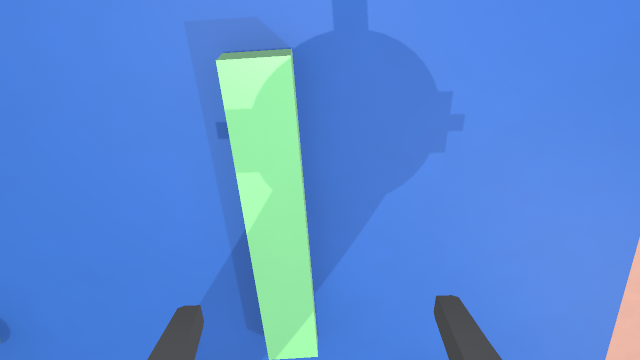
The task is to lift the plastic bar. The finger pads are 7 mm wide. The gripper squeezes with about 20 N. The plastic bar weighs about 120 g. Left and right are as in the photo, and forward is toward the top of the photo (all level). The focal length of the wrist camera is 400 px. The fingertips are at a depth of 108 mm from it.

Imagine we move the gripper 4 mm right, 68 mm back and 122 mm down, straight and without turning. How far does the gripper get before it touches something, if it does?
About 133 mm

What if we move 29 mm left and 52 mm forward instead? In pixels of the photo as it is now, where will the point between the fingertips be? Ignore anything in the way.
(176, 128)
